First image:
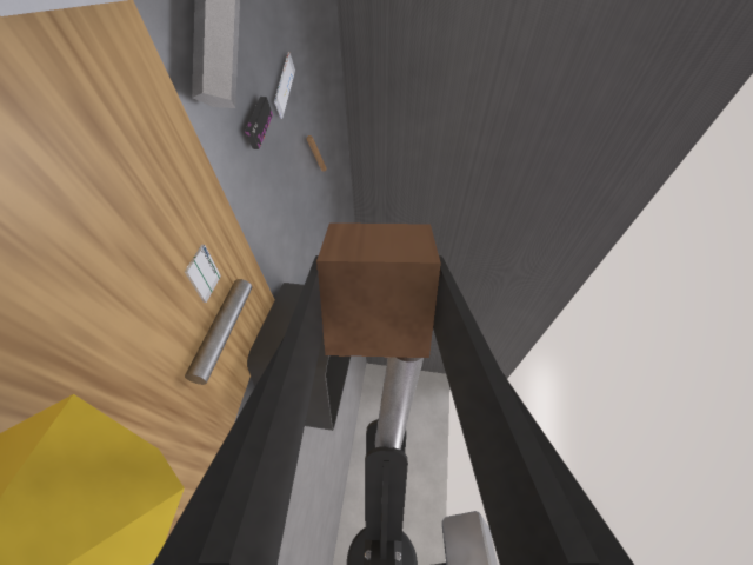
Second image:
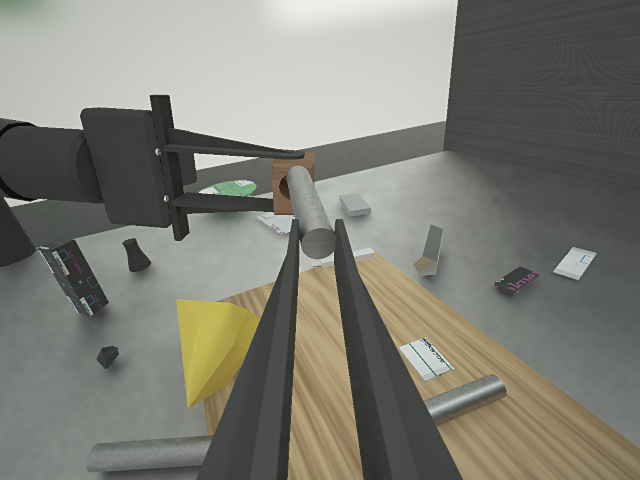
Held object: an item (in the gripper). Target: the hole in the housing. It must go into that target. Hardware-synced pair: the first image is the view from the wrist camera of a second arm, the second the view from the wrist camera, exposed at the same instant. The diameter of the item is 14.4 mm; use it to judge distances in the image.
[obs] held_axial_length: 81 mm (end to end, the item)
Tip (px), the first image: x=407, y=347
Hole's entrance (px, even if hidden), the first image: x=384, y=335
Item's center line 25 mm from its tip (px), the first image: x=400, y=383
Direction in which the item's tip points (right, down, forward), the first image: [0.06, -0.76, -0.65]
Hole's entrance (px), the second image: x=292, y=187
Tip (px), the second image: x=298, y=177
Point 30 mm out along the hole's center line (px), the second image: x=290, y=202
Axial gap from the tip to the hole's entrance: 9.4 mm
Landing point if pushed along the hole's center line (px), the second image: x=298, y=173
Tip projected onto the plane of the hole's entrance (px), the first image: x=408, y=329

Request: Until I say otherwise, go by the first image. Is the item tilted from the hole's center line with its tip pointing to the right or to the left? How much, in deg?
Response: 4.5° right

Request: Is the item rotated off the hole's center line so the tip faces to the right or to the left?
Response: Right

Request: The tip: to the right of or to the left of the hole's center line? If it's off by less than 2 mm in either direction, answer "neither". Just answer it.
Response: Right

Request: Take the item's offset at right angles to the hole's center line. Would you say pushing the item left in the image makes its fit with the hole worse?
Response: No

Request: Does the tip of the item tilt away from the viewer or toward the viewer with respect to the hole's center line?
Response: Toward

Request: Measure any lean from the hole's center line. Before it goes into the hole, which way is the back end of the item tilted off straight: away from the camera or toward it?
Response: The back end is tilted 7.5° away from the camera.

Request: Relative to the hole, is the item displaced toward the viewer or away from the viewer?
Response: Away from the viewer

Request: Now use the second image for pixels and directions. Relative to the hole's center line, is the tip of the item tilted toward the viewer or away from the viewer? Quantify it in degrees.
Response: 2.8° toward
